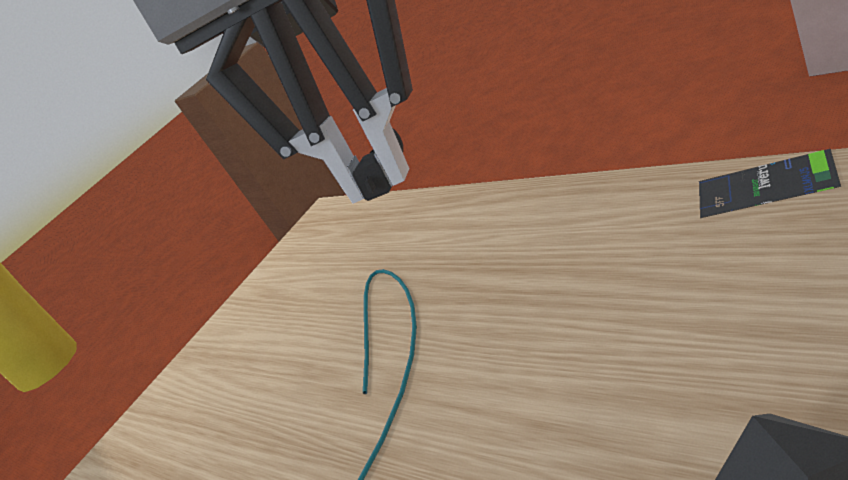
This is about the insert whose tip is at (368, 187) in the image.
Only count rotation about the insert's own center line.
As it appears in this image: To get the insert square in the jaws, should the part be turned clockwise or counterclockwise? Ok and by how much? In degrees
counterclockwise, 2°

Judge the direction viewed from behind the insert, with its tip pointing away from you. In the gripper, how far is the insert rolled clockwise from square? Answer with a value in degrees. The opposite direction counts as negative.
-2

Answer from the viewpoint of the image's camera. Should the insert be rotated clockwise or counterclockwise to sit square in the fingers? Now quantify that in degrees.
counterclockwise, 2°
